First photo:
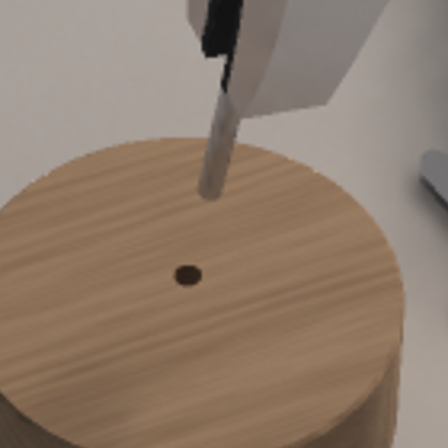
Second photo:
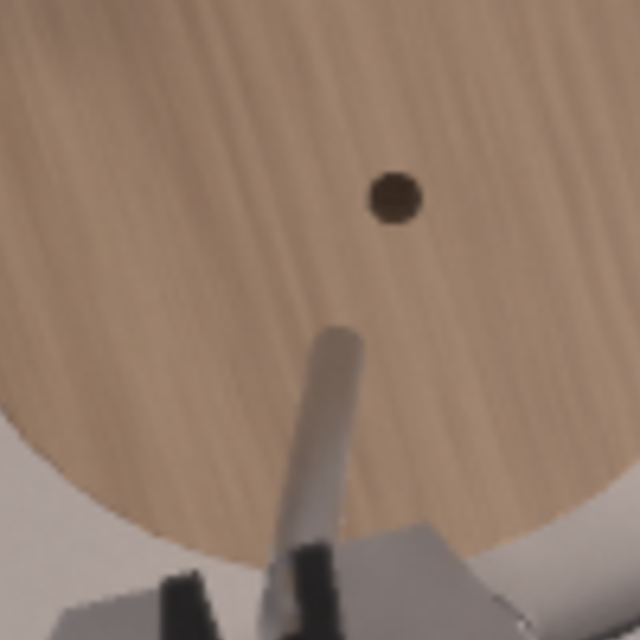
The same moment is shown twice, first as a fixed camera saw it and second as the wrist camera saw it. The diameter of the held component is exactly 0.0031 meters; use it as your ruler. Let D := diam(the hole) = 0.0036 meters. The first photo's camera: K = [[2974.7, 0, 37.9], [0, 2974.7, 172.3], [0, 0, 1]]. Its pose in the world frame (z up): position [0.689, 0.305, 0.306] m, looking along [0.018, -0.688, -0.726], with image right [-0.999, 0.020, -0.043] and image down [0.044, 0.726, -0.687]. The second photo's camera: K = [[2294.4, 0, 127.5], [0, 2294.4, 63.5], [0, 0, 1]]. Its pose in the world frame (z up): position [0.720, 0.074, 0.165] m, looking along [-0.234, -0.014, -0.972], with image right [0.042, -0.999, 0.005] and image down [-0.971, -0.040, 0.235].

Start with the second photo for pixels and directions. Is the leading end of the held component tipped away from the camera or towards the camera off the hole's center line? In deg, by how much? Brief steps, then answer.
Leading end at (338, 348)
20 mm back along its center line: (305, 538)
If it were straight, that would be at (378, 497)
The difference has a component of 21.7 px away from the camera
At about 19.32 px/mm, that's 21.7 / 19.32 = 1.1 mm
Its tail end leans asin(1.1 / 20) = 3° that way, so its leading end points towards the camera
Final answer: Towards, 3°
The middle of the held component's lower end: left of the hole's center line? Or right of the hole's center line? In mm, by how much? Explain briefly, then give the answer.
Leading end at (338, 348), hole at (395, 198)
Gap along the axis ≈ 21.5 mm
Pushed straight in, it lands at (307, 231)
Its miss has a component of 93.3 px left
Scale that way ≈ 15.38 px/mm
Offset = 93.3 / 15.38 = 6.1 mm
Final answer: Left, 6.1 mm
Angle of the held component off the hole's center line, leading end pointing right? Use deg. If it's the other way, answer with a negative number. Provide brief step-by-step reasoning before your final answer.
Leading end at (338, 348)
20 mm back along its center line: (305, 538)
If it were straight, that would be at (378, 497)
The difference has a component of 82.7 px left
At about 20.85 px/mm, that's 82.7 / 20.85 = 4.0 mm
Its tail end leans asin(4.0 / 20) = 12° that way, so its leading end points right
Final answer: 12
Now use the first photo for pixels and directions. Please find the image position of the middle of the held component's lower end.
(209, 191)
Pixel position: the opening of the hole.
(187, 275)
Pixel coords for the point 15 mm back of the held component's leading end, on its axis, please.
(226, 120)
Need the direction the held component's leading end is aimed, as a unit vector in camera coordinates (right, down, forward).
[-0.08, 0.56, 0.83]
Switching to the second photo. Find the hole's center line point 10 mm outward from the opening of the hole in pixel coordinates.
(414, 246)
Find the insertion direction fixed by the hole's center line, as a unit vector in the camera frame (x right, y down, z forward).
[0.00, -0.23, 0.97]
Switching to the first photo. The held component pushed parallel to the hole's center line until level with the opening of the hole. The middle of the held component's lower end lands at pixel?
(209, 307)
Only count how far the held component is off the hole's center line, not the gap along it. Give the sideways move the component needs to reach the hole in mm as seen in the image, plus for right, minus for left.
-2.7 mm
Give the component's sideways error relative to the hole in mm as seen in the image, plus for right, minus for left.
+2.7 mm
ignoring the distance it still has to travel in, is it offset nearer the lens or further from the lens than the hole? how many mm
nearer the lens, 5.4 mm
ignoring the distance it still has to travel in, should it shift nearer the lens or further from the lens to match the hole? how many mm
further from the lens, 5.4 mm
